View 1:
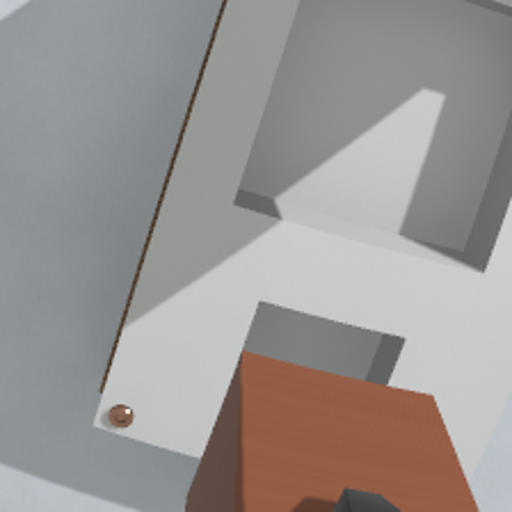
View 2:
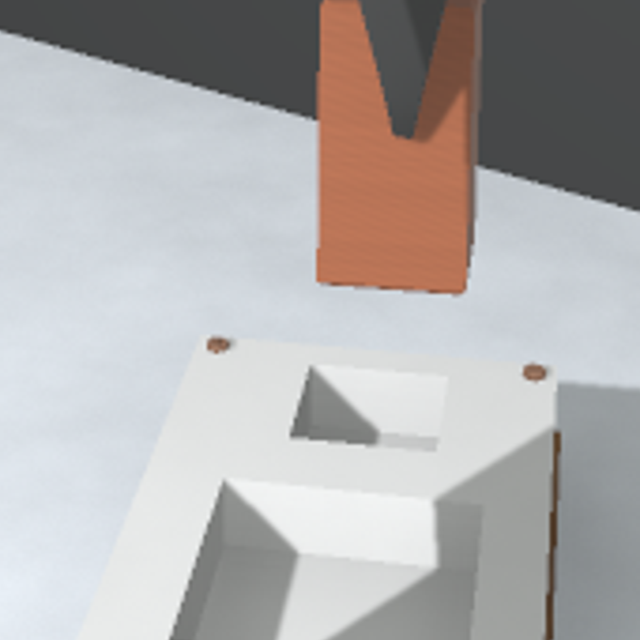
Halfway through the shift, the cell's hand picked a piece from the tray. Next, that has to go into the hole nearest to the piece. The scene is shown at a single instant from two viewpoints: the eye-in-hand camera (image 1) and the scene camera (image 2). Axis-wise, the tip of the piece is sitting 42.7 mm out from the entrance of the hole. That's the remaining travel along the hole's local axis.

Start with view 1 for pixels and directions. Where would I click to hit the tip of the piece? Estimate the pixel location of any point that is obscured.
(306, 447)

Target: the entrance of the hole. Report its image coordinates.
(309, 385)

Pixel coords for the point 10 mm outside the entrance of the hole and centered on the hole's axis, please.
(312, 406)

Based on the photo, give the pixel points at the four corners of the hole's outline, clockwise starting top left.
(259, 300), (406, 338), (355, 460), (213, 426)

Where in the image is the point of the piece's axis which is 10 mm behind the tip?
(310, 481)

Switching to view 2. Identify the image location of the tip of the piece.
(397, 263)

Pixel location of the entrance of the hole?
(370, 406)

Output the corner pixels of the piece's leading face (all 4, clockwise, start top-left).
(340, 234), (469, 243), (460, 295), (322, 284)

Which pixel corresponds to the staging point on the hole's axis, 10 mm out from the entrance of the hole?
(371, 369)

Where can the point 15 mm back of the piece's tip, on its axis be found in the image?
(399, 201)

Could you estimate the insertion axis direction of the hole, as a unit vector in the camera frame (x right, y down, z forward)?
[0.02, 0.94, 0.34]

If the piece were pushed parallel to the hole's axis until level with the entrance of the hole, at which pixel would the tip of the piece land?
(394, 426)

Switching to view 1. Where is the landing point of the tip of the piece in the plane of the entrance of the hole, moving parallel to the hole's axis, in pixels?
(292, 348)

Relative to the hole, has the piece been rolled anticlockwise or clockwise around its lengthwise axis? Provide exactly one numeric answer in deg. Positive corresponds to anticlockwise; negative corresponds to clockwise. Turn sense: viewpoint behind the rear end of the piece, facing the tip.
0.0

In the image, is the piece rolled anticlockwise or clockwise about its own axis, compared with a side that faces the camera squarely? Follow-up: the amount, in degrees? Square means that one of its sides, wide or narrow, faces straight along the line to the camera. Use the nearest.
22.9° clockwise

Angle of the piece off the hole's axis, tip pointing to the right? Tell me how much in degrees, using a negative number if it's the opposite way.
1.7

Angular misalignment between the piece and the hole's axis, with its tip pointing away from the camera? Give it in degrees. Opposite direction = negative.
-3.9

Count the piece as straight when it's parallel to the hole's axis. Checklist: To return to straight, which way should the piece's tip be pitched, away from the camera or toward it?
The tip should be pitched 3.9° away from the camera.

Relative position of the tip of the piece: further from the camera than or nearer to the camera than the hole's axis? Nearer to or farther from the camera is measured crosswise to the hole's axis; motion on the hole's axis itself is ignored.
nearer

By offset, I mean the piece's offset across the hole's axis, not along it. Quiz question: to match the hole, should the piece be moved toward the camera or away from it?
Away from it

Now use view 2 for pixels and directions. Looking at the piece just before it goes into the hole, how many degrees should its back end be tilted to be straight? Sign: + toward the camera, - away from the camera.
+4.3°

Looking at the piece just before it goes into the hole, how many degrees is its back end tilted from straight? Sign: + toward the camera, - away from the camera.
-4.3°
